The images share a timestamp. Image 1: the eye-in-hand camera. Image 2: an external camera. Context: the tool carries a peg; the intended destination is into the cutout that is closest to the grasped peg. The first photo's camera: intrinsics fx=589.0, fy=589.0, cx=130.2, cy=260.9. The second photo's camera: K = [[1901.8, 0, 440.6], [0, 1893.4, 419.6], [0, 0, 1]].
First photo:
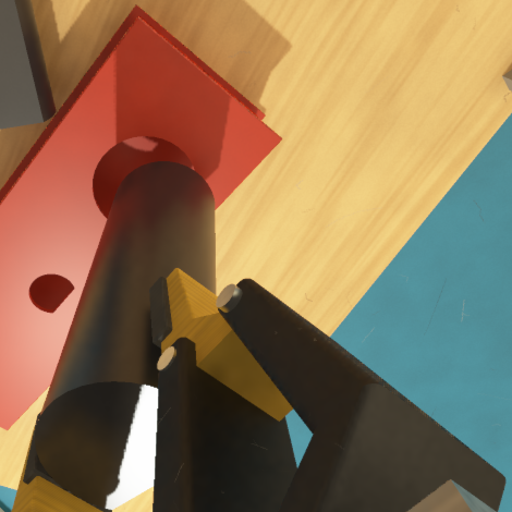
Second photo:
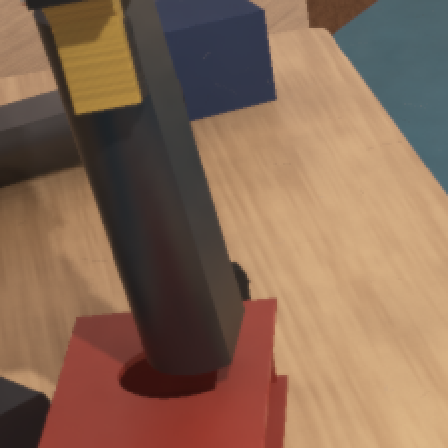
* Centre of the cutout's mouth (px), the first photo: (144, 186)
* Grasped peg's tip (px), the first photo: (164, 209)
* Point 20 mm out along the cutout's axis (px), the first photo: (146, 209)
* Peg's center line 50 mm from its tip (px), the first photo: (152, 280)
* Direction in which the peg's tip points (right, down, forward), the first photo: [0.12, -0.50, 0.86]
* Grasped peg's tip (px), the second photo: (205, 340)
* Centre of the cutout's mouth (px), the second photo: (181, 368)
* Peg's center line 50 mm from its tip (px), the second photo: (162, 202)
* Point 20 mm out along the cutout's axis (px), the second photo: (171, 312)
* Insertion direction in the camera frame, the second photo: [0.09, 0.87, 0.49]
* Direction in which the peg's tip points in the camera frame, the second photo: [0.19, 0.81, 0.56]
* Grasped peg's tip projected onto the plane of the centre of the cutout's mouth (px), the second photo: (209, 365)
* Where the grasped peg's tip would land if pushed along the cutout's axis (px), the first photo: (162, 199)
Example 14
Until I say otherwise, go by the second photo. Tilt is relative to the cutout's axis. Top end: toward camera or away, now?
toward
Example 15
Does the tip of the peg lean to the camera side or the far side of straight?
It leans to the far side, by 4°.
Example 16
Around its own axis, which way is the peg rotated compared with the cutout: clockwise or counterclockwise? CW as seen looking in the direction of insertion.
Clockwise
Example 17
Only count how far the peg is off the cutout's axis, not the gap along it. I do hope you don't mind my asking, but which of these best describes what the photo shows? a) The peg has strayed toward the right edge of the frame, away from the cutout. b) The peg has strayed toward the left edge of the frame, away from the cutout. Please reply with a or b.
a
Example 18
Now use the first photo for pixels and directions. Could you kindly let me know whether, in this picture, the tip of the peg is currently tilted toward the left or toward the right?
The tip is tilted toward the right.
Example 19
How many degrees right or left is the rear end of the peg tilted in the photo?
8° left.
